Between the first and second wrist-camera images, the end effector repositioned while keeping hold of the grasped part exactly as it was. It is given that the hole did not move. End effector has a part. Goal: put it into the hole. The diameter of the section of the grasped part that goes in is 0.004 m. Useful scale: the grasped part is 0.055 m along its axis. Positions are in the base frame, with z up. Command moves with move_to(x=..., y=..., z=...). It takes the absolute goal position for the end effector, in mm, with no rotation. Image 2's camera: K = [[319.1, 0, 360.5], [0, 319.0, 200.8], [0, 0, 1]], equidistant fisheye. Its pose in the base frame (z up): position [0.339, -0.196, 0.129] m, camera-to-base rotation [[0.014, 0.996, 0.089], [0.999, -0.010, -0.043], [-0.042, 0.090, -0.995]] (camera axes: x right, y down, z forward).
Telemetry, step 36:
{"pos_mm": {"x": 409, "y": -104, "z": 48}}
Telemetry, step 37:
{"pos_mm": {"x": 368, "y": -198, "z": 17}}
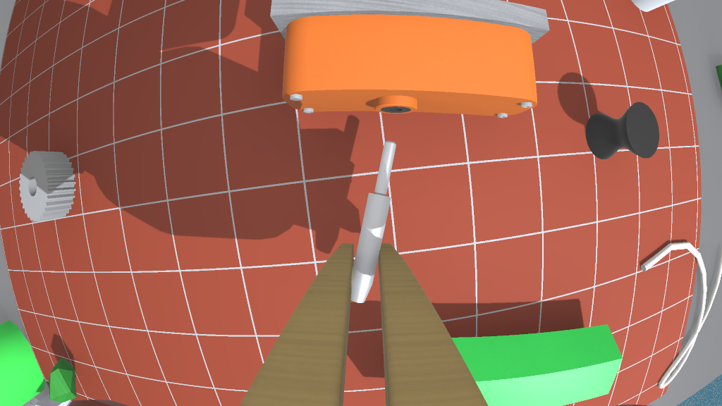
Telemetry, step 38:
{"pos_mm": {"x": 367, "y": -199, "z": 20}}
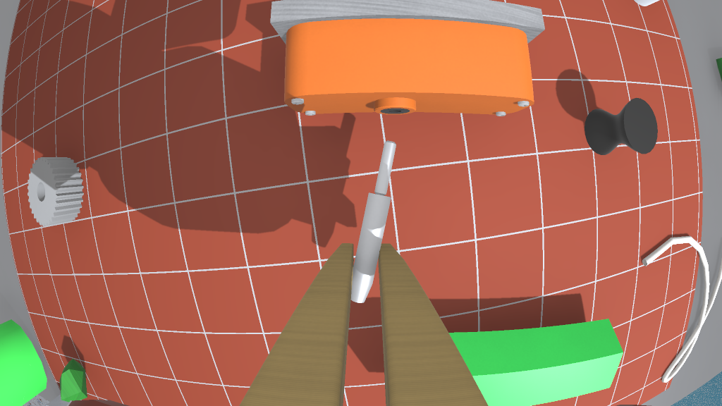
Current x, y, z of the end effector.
{"x": 367, "y": -199, "z": 20}
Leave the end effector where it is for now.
move_to(x=367, y=-199, z=20)
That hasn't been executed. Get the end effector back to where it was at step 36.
move_to(x=409, y=-104, z=48)
